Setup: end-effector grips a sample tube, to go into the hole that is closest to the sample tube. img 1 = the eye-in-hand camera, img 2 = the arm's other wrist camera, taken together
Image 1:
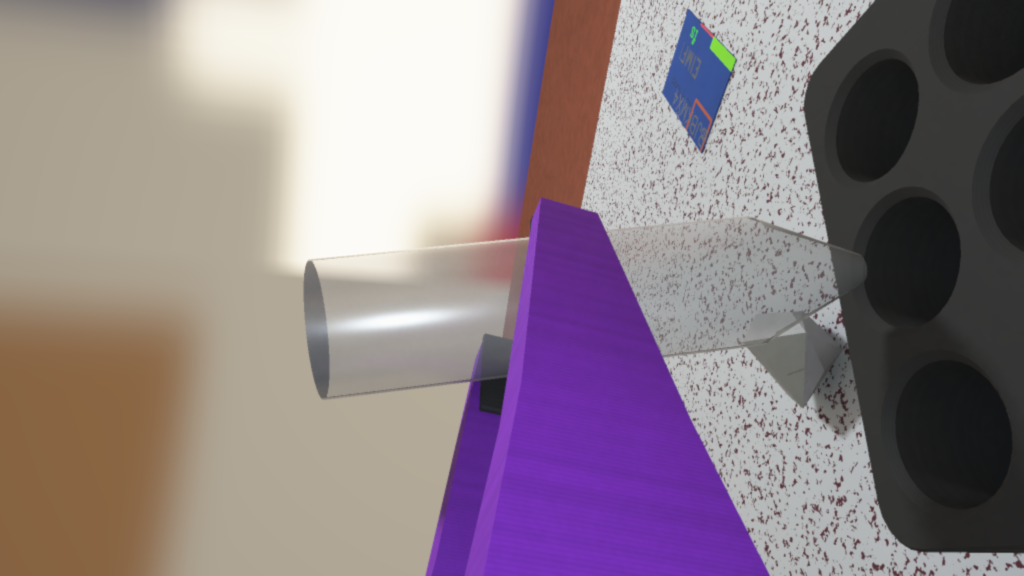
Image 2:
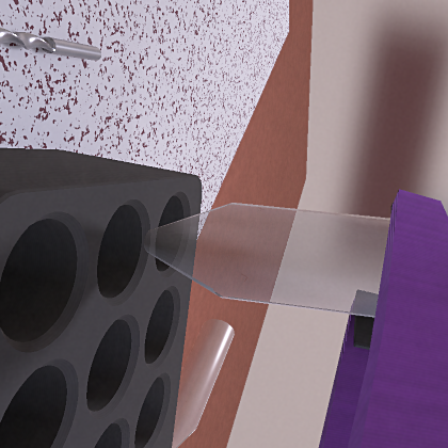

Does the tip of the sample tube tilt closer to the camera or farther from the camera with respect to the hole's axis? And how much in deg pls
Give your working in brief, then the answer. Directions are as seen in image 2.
If it were straight, the sample tube would be seen about 68° from end-on
It's seen about 58° from end-on
Its back end leans 68 - 58 = 10° closer to the camera, so its tip points farther from the camera
Final answer: farther, 10°

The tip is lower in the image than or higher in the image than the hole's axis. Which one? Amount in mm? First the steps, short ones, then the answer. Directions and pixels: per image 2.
Tip at [150, 241], hole at [126, 252]
Gap along the axis ≈ 7.1 mm
Pushed straight in, it lands at [127, 237]
Its miss has a component of 15.4 px up in the image
Scale that way ≈ 3.26 px/mm
Offset = 15.4 / 3.26 = 4.7 mm
Final answer: higher, 4.7 mm

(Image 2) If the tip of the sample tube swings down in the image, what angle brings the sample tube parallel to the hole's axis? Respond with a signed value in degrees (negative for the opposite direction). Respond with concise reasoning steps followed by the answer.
Tip at [150, 241]
50 mm back along its center line: [308, 259]
If it were straight, that would be at [311, 270]
The difference has a component of 9.6 px up in the image
At about 3.31 px/mm, that's 9.6 / 3.31 = 2.9 mm
Its back end leans asin(2.9 / 50) = 3° that way, so its tip points down in the image
Final answer: -3

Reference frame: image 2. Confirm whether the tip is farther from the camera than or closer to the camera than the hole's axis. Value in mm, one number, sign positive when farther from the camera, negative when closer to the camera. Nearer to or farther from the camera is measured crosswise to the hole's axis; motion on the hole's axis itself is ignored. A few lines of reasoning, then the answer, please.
Image 2: tip at [150, 241], hole at [126, 252]
Image 1: tip at [856, 269], hole at [899, 261]
Let g be the gap along the axis, d the offset away from image 2's camera, and s the offset downward in image 2
s ≈ -4.7 mm
In image 2 it looks 5.9 mm out along the axis: 0.92 g + 0.4 d + 0.01 s = 5.9
In image 1 it looks 2.5 mm across the axis (down is positive): -0.97 d - 0.23 s = 2.5
Solving: g = 7.1 mm, d = -1.5 mm
Final answer: -1.5
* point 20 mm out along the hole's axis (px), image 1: [817, 254]
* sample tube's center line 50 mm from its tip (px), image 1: [644, 292]
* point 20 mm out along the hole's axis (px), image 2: [191, 264]
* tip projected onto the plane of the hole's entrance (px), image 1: [884, 271]
